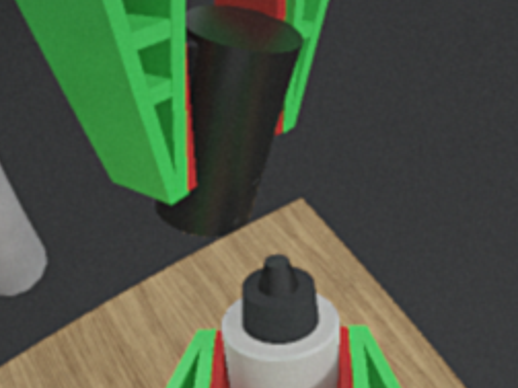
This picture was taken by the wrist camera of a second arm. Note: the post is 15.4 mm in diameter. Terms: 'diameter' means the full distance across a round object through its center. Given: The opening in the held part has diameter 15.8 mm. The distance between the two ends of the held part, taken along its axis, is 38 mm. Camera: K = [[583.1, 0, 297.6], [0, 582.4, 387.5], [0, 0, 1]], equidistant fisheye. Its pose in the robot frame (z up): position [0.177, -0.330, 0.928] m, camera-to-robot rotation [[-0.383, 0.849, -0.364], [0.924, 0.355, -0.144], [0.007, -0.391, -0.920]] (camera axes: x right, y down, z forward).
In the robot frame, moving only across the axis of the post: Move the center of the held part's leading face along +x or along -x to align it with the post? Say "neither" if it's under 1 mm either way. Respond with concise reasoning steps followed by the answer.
Move right ≈ 12.9 mm, along [-0.50, 0.86, -0.02]
Move farther from the camera ≈ -15.1 mm, along [-0.80, -0.47, -0.37]
x: 12.9 × -0.5 + -15.1 × -0.8 = 5.6 mm
So: +x

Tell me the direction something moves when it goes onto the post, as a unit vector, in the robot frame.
[0.32, 0.17, -0.93]

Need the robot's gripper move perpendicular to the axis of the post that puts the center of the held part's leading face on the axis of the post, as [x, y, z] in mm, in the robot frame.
[5.7, 18.3, 5.3]

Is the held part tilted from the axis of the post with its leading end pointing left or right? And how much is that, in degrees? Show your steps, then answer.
Leading end at (202, 204)
30 mm back along its center line: (232, 69)
If it were straight, that would be at (184, 57)
The difference has a component of 48.1 px right
At about 5.94 px/mm, that's 48.1 / 5.94 = 8.1 mm
Its tail end leans asin(8.1 / 30) = 16° that way, so its leading end points left
So: left, 16 degrees

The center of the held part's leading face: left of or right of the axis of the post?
left

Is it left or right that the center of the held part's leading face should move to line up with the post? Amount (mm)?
right, 12.9 mm

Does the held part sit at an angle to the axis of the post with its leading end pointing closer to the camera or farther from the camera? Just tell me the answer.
farther

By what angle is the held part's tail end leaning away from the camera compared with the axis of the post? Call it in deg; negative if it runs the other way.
-12

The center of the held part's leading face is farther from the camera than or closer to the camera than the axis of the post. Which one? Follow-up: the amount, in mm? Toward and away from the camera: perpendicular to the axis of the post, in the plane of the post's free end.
farther, 15.1 mm

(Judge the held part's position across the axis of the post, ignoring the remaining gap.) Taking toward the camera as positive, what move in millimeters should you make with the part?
15.1 mm

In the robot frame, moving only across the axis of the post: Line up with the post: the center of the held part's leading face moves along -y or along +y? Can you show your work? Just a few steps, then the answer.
Move right ≈ 12.9 mm, along [-0.50, 0.86, -0.02]
Move farther from the camera ≈ -15.1 mm, along [-0.80, -0.47, -0.37]
y: 12.9 × 0.86 + -15.1 × -0.47 = 18.2 mm
So: +y

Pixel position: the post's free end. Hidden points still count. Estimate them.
(276, 260)

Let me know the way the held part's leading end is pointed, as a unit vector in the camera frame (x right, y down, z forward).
[-0.27, 0.55, 0.79]

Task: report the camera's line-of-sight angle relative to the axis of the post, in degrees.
57 degrees

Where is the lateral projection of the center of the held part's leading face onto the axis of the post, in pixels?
(275, 235)

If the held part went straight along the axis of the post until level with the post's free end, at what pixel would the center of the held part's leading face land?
(205, 227)
